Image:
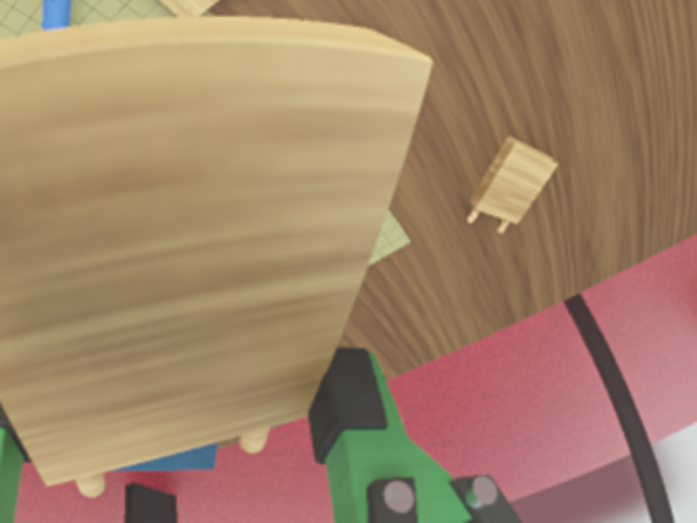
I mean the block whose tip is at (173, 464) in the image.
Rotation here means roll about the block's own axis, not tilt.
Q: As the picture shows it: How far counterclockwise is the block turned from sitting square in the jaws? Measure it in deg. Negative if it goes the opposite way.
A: 17

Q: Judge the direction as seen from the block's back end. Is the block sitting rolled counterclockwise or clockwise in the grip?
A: counterclockwise
